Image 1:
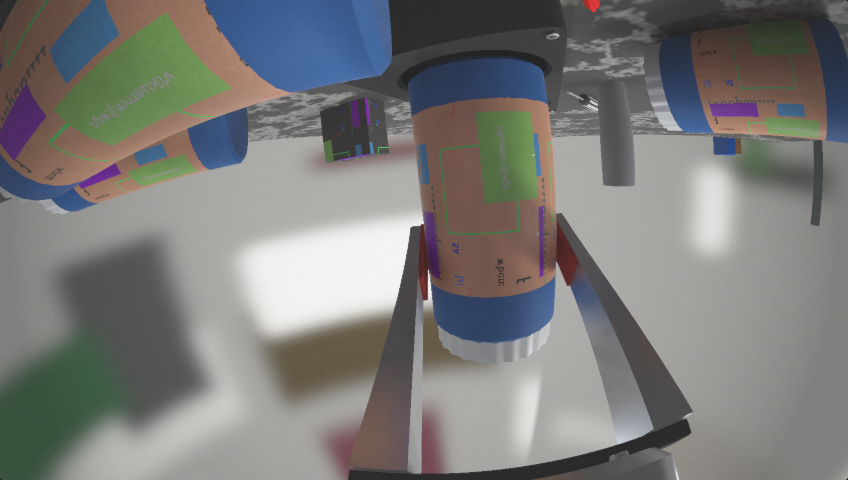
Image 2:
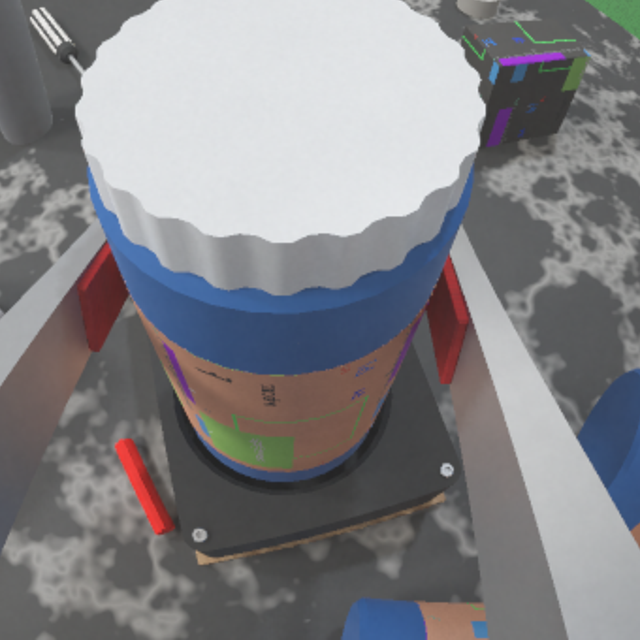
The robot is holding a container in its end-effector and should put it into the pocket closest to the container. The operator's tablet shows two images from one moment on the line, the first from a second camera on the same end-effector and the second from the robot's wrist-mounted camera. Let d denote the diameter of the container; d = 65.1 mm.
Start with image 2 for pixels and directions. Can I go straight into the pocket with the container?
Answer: Yes. It's lined up and straight, so guide it straight in.
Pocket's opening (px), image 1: (474, 77)
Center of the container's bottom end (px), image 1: (475, 77)
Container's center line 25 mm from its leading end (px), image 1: (481, 126)
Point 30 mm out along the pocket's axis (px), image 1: (482, 136)
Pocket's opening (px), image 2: (282, 388)
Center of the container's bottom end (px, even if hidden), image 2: (282, 390)
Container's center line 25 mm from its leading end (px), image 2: (281, 362)
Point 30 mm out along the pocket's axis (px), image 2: (282, 353)
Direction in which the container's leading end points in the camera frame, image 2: [-0.04, 0.65, 0.76]
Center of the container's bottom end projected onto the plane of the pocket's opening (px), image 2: (282, 390)
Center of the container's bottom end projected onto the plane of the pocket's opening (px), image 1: (475, 76)
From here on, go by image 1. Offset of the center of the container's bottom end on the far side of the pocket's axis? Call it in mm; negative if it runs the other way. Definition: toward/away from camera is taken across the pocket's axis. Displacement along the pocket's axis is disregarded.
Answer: -1.0
